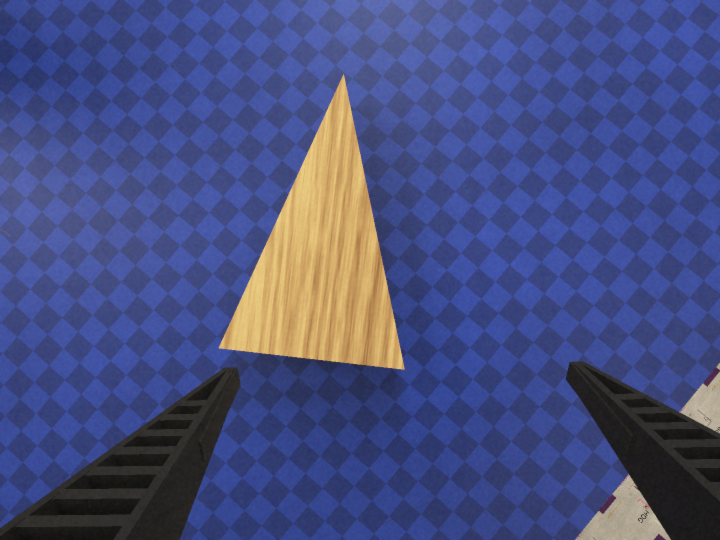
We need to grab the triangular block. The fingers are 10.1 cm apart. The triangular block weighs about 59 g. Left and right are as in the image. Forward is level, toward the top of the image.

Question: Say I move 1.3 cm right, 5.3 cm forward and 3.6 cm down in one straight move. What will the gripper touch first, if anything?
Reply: The triangular block
